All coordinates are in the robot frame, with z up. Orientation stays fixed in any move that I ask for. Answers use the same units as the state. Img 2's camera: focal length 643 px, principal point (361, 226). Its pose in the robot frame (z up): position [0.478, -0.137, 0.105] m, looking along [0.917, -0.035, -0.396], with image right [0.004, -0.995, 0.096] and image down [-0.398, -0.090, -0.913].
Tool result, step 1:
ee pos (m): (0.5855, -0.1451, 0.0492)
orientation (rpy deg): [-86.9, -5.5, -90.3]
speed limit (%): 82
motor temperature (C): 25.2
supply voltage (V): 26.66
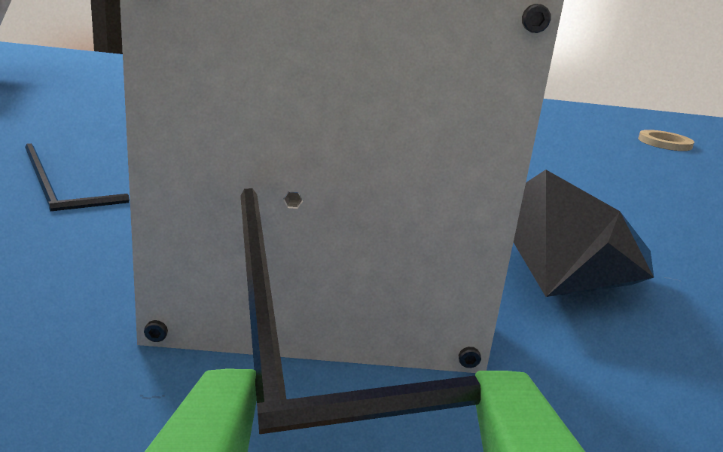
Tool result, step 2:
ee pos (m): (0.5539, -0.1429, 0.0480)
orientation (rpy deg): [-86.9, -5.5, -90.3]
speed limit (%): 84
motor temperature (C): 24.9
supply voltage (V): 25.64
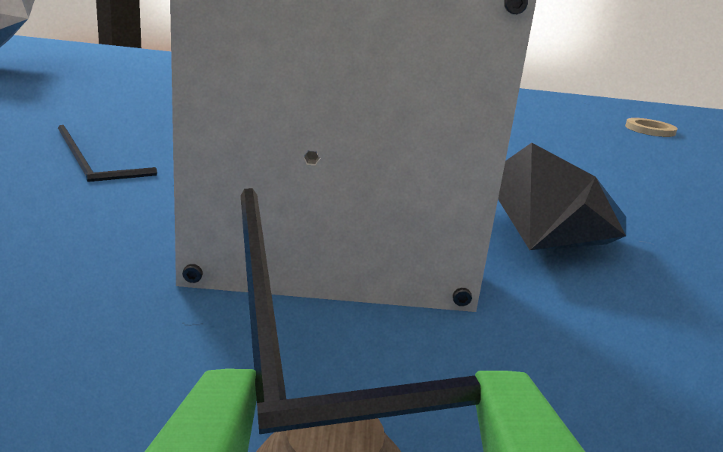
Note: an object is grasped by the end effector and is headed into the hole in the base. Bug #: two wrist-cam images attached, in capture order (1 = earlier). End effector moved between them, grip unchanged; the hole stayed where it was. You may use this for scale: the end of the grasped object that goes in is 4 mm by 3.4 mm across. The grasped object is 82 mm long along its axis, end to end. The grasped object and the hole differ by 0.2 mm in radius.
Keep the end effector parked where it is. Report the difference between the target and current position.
(0.0000, 0.0000, 0.0000)
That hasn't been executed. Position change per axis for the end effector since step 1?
(-0.0316, 0.0022, -0.0012)
